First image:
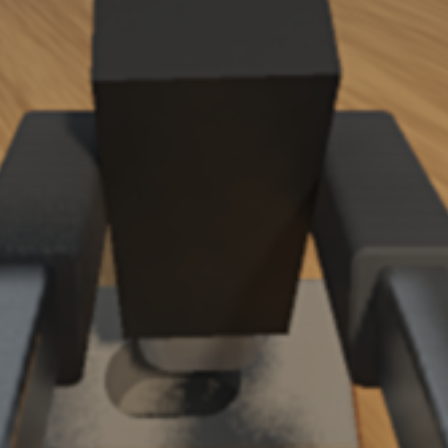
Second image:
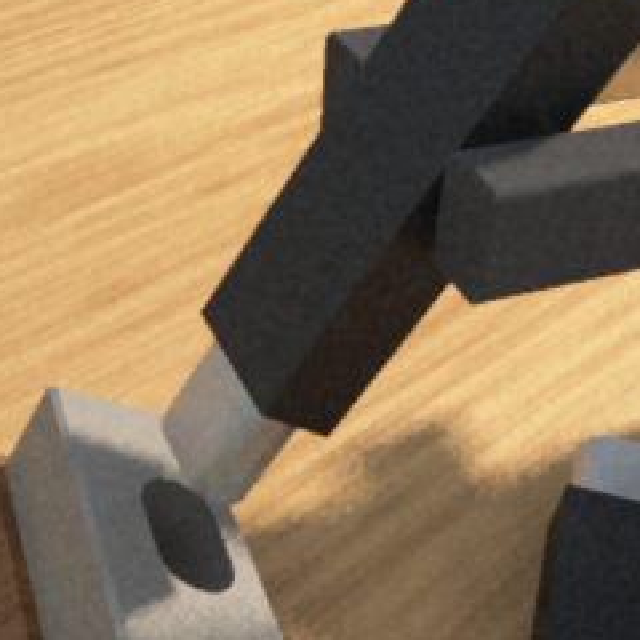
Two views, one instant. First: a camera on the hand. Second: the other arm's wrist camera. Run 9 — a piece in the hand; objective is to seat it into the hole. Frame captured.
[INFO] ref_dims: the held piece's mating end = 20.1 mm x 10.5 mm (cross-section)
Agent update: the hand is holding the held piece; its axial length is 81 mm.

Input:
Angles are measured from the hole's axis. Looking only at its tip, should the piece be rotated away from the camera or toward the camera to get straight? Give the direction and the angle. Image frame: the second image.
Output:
Away from the camera, 6°
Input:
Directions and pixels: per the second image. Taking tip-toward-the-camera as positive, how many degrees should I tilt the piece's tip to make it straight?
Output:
-6 degrees
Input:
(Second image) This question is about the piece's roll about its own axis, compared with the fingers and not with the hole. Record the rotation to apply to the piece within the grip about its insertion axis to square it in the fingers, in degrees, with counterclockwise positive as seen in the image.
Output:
-2°
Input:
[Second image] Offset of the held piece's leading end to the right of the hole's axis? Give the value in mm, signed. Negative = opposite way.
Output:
-4.9
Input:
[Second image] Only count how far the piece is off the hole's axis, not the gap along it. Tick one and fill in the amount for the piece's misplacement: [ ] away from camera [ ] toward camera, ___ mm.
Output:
Away from camera, 3.2 mm
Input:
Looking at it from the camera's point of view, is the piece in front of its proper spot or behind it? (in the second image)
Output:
behind
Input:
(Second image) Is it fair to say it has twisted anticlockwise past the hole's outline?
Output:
Yes
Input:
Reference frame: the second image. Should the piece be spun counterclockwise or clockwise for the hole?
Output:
Clockwise
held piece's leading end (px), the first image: (202, 338)
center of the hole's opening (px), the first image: (173, 376)
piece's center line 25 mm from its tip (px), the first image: (204, 270)
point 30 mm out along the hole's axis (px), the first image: (155, 287)
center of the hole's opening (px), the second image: (187, 533)
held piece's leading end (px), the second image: (199, 461)
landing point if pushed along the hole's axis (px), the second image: (168, 505)
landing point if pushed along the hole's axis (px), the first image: (206, 364)
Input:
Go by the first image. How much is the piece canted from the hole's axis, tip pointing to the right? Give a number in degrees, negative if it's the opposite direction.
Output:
-4
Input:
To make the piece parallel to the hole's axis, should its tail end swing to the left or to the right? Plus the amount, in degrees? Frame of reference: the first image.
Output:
4° left
